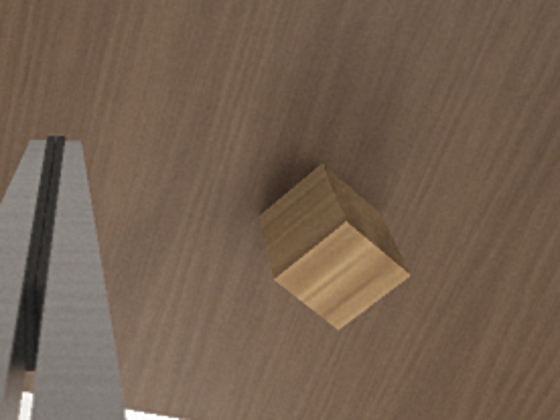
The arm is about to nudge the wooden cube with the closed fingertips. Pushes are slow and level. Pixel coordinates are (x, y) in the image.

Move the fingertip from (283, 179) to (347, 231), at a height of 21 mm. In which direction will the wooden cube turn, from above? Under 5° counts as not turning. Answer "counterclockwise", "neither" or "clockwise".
clockwise
